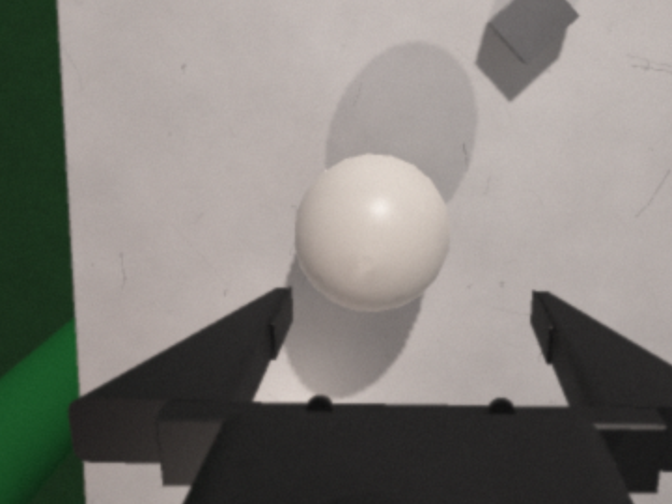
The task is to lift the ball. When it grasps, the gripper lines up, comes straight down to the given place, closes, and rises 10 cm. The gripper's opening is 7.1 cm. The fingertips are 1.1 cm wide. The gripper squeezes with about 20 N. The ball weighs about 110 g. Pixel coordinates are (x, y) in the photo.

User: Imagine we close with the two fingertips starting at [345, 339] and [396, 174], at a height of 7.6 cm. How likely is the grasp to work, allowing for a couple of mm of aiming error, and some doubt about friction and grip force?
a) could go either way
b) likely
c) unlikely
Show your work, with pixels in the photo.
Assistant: Way in: clear.
Between the pads: nothing. They close 0.5 cm short of it.
Answer: c
